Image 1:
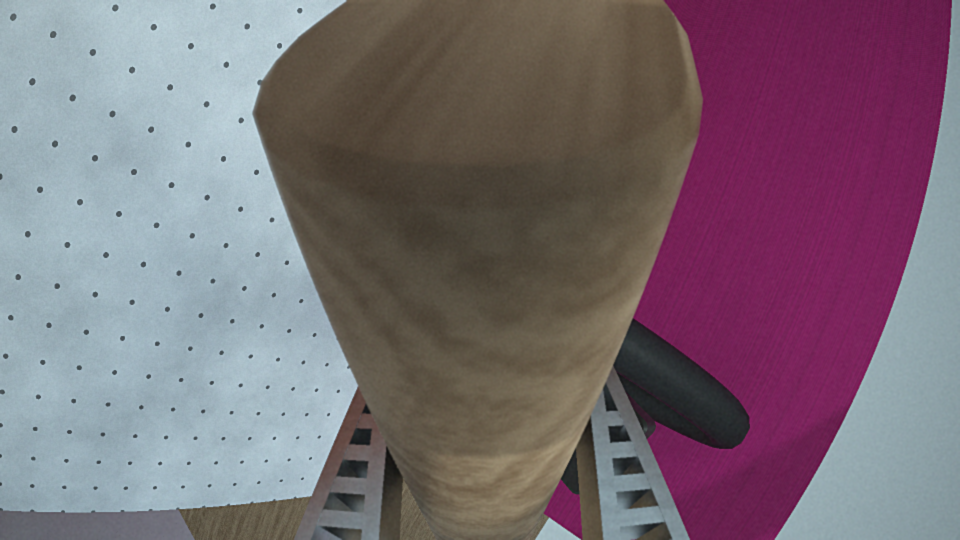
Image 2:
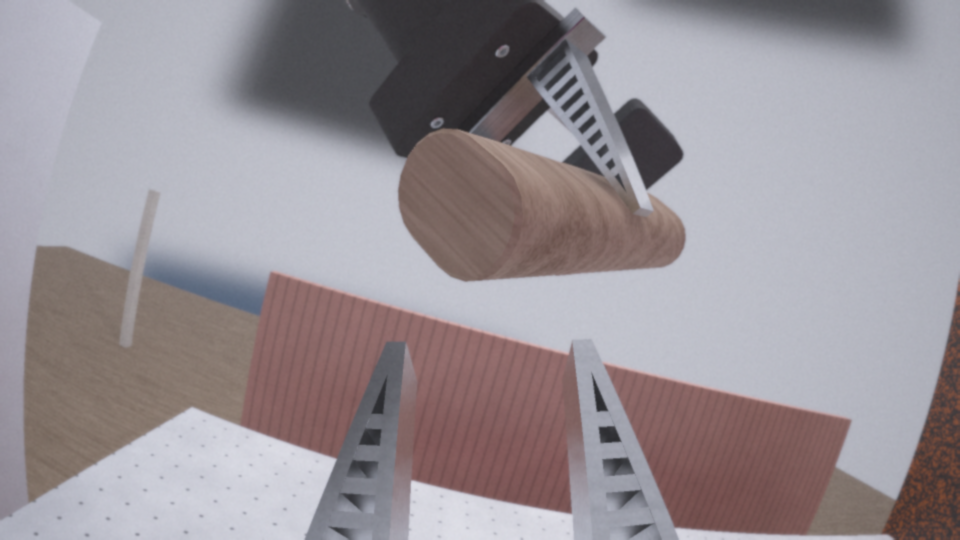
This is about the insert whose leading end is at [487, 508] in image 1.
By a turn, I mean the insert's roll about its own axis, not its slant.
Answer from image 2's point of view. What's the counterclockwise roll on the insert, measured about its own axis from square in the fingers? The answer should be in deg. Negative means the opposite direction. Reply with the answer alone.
+14.5
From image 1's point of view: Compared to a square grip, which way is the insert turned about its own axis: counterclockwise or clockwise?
Clockwise
